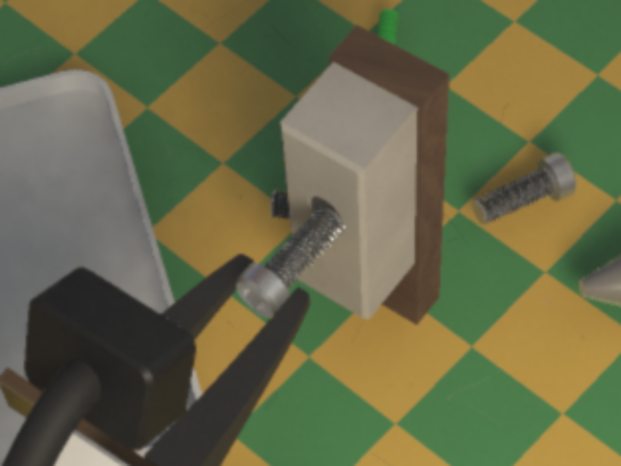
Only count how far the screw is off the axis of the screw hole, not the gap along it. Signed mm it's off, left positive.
-3.8 mm

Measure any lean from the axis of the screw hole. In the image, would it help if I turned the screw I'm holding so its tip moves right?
No
